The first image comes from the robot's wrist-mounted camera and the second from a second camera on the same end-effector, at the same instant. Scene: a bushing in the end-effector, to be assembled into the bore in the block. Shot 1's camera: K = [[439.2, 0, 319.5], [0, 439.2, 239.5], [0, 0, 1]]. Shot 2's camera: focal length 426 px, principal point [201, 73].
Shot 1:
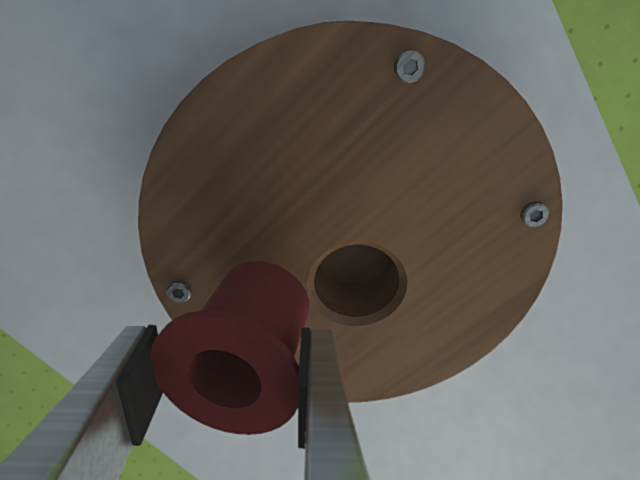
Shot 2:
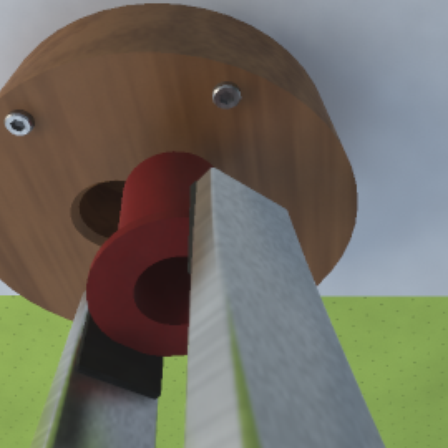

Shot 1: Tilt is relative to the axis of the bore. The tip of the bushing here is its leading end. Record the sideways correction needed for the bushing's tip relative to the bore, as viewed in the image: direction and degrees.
Left, 11°
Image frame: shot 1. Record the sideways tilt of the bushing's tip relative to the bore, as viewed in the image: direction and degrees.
Right, 11°
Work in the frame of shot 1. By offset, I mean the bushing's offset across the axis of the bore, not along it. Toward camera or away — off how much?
0.9 mm toward the camera.
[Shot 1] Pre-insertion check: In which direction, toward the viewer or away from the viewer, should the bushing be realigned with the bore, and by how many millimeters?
Away from the viewer, 0.9 mm
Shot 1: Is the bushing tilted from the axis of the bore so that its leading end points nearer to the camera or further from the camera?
nearer
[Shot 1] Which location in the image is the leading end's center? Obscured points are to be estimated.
[264, 301]
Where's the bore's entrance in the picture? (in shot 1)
[357, 286]
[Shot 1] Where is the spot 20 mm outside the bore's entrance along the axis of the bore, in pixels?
[362, 329]
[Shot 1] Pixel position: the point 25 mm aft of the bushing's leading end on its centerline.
[230, 367]
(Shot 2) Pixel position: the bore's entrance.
[121, 217]
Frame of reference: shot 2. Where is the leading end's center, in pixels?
[173, 195]
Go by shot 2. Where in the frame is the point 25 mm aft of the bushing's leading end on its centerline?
[178, 276]
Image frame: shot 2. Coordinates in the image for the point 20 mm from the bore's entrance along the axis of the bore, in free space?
[108, 281]
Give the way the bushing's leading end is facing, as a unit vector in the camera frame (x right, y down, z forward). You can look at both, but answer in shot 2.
[-0.09, -0.35, 0.93]
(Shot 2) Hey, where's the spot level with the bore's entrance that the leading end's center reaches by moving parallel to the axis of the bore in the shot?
[176, 166]
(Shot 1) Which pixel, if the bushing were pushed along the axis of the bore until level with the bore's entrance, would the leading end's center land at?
[268, 280]
